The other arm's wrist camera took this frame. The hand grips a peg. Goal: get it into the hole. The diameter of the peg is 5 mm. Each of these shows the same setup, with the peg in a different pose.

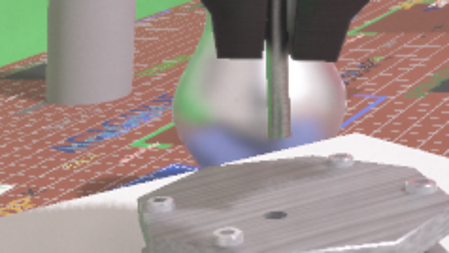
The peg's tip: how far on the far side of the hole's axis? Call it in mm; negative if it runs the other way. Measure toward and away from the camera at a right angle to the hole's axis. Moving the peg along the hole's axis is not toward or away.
+1.1

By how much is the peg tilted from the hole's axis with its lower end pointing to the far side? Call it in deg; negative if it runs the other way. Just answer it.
-8

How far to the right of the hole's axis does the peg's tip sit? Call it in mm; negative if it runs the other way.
+1.6
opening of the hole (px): (274, 215)
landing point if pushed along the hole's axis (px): (281, 213)

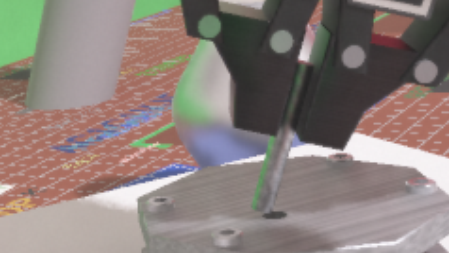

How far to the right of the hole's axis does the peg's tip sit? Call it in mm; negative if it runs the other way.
-2.9
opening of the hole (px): (274, 215)
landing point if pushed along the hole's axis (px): (261, 216)

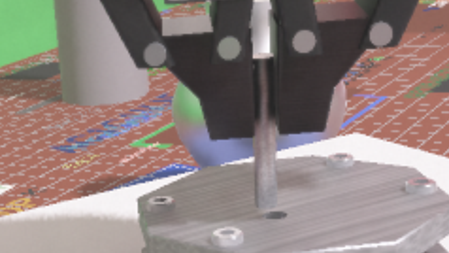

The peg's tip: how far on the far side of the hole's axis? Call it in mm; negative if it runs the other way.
-1.0

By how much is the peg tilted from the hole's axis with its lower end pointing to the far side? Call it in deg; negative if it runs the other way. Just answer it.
+2

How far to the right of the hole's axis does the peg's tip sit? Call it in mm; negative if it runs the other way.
-1.9
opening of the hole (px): (274, 215)
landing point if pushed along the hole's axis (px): (266, 217)

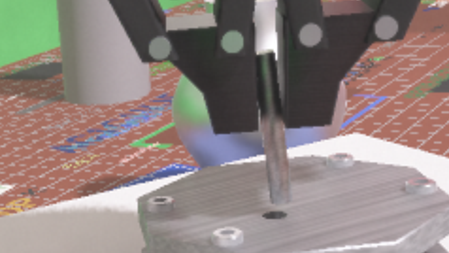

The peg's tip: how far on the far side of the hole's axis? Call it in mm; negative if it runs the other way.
+1.1

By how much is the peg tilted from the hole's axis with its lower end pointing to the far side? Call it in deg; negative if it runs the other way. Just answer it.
-2

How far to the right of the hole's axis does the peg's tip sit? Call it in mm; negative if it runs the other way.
+1.6
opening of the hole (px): (274, 215)
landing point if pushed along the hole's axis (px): (282, 213)

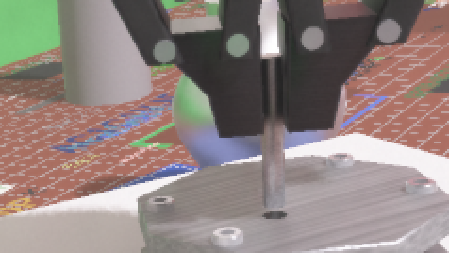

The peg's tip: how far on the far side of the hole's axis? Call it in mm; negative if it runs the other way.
0.0

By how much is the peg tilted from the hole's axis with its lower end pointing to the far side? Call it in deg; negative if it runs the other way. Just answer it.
0

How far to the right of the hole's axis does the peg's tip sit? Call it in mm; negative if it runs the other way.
0.0
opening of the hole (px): (274, 215)
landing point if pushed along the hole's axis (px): (274, 215)

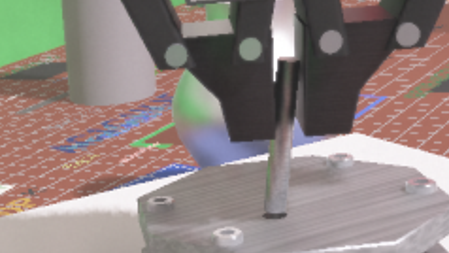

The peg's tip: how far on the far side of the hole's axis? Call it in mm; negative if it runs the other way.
-1.5

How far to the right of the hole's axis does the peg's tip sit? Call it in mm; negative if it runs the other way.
0.0
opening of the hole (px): (274, 215)
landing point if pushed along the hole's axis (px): (275, 217)

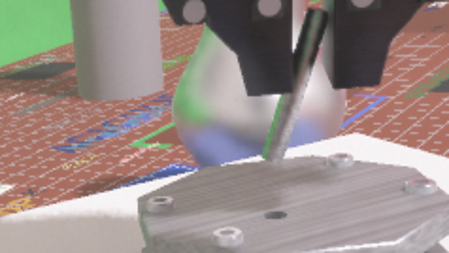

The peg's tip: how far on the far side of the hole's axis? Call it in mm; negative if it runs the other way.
+2.1

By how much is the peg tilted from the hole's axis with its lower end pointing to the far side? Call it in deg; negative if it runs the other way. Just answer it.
0

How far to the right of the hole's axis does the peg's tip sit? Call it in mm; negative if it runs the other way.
-0.3
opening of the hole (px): (274, 215)
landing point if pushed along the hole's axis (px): (273, 212)

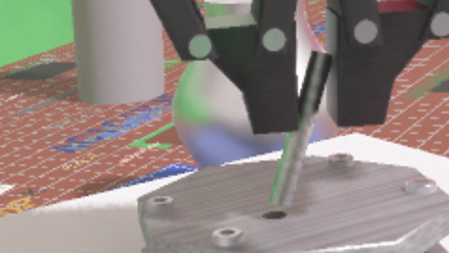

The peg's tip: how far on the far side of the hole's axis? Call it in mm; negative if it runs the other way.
-2.2

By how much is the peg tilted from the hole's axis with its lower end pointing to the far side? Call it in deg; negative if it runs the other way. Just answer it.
-8

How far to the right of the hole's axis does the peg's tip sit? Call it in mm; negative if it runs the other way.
+1.1
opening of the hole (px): (274, 215)
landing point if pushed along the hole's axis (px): (279, 218)
